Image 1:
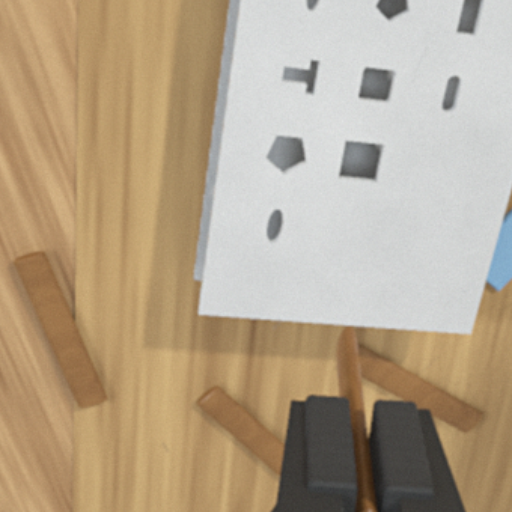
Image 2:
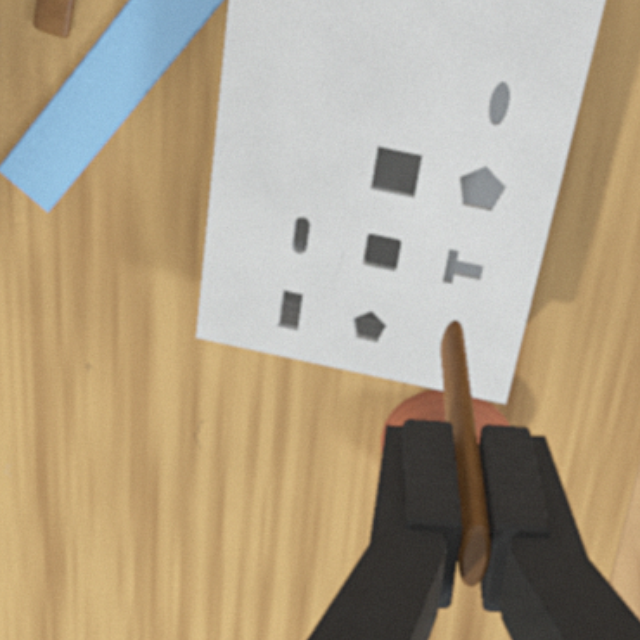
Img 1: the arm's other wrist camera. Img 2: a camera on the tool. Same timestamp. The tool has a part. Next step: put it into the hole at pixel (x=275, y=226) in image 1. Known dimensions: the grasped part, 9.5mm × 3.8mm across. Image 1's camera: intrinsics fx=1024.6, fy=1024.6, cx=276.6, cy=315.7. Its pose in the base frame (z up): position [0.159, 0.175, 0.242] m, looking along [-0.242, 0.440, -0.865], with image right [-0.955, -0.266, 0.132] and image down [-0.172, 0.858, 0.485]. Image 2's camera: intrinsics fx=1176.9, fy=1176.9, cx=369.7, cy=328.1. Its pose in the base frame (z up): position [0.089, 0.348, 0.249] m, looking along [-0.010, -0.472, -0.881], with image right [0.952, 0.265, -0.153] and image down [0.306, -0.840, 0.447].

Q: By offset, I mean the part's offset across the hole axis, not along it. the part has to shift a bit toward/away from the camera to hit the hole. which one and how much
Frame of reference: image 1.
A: away, 13.3 mm

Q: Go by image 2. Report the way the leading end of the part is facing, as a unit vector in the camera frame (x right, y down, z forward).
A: [0.01, -0.47, 0.88]

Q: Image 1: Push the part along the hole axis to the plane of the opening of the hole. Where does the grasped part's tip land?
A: (282, 174)

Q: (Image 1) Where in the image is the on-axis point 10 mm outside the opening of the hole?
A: (280, 242)

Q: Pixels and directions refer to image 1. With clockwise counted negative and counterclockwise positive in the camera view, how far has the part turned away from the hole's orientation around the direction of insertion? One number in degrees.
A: +4.6°

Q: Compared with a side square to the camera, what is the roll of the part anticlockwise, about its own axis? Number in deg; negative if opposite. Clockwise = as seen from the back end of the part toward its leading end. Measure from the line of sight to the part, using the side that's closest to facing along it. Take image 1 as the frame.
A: -10.9

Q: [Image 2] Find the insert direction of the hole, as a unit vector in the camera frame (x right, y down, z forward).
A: [0.15, -0.45, 0.88]

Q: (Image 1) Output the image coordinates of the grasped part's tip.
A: (346, 347)

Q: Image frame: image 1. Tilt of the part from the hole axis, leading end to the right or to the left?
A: Right

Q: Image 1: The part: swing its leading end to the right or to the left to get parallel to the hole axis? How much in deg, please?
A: 7.4 degrees left

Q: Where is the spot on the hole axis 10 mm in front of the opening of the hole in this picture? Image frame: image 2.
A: (496, 116)

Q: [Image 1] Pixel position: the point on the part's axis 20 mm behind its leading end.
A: (352, 406)

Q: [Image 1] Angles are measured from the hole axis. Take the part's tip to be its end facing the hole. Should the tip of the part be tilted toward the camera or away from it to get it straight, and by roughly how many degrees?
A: Toward the camera, 3.6°

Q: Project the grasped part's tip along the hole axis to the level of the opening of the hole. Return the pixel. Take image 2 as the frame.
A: (487, 166)

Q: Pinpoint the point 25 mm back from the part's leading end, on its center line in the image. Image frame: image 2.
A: (461, 429)

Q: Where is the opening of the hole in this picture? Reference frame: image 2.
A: (499, 103)

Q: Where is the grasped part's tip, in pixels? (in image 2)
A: (452, 344)

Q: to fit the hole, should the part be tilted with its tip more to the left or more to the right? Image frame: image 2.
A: right

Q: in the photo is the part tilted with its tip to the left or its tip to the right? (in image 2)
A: left
